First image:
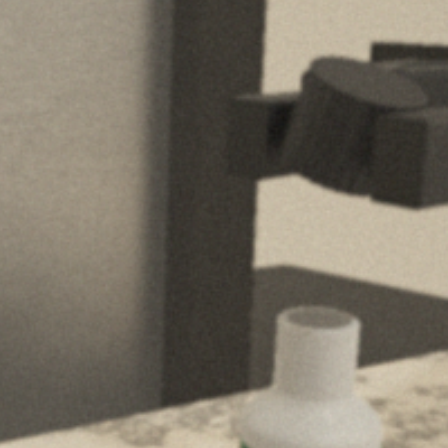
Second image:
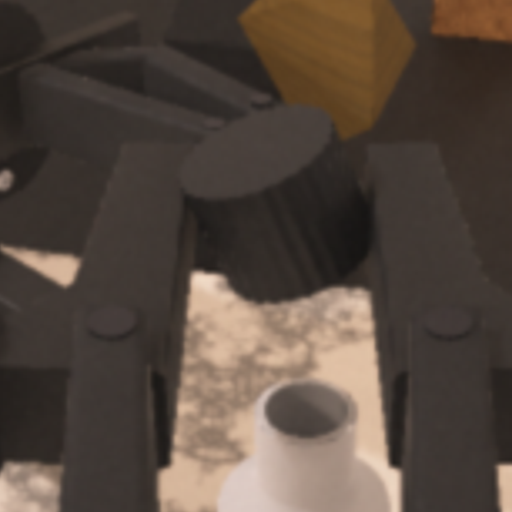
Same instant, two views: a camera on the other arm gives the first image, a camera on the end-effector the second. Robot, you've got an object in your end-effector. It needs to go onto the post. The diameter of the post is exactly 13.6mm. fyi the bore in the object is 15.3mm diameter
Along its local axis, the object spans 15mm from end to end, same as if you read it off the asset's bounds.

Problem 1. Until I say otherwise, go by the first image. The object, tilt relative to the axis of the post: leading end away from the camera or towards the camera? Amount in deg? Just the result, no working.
Away, 14 deg
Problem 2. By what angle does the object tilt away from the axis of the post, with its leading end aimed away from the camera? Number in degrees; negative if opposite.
14
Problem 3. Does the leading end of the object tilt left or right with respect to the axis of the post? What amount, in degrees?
Left, 16 deg
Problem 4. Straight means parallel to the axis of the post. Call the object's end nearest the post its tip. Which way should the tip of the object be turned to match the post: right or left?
Right
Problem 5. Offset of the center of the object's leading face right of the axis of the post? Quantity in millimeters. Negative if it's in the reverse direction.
1
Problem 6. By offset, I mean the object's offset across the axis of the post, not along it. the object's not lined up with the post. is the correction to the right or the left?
to the left
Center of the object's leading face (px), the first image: (335, 168)
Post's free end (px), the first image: (318, 319)
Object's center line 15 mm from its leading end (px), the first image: (368, 82)
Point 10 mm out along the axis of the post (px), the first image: (322, 262)
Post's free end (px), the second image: (306, 409)
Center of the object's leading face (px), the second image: (301, 252)
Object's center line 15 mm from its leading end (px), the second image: (255, 151)
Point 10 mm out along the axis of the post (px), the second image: (307, 352)
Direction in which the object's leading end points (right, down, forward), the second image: [0.35, 0.88, 0.31]
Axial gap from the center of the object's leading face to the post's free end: 26 mm
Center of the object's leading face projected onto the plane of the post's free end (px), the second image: (299, 410)
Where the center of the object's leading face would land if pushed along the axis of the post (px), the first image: (323, 320)
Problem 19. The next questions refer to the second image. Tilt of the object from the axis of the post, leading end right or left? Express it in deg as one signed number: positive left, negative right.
-21
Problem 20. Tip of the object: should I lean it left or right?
Left.
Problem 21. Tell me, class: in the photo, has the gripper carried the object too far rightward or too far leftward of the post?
It has carried it too far leftward.
